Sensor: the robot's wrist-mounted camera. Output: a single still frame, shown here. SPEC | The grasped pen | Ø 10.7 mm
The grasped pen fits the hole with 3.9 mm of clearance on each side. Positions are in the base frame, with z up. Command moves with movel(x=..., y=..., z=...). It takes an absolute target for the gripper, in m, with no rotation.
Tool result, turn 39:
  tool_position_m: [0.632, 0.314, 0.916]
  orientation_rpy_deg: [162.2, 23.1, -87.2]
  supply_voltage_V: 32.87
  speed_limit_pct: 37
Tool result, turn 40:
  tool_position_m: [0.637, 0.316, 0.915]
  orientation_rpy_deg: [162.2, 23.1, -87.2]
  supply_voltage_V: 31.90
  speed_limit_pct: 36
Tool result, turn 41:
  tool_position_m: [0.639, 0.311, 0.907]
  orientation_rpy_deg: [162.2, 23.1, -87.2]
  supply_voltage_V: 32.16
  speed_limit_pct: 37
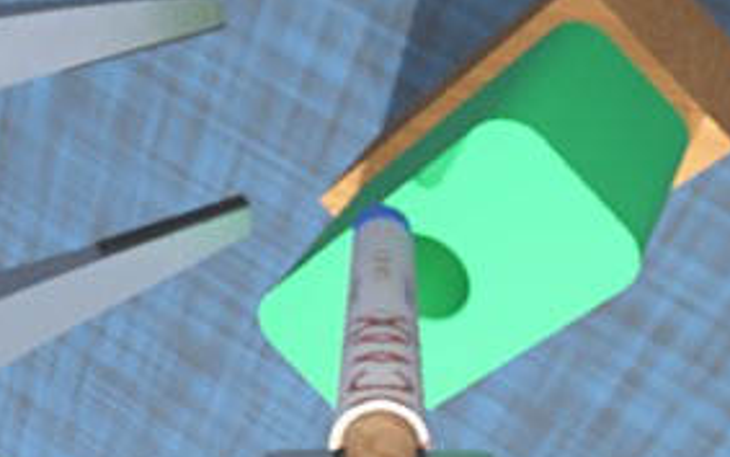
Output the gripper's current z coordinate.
0.907 m

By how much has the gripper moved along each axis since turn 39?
[0.007, -0.003, -0.009]

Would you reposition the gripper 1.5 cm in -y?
movel(x=0.639, y=0.296, z=0.907)

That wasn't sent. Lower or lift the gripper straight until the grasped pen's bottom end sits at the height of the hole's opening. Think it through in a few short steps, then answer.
Now at [0.639, 0.311, 0.907]
Move by [0.000, 0.000, -0.007]
x: 0.639 + 0.000 = 0.639
y: 0.311 + 0.000 = 0.311
z: 0.907 - 0.007 = 0.900
Answer: movel(x=0.639, y=0.311, z=0.900)
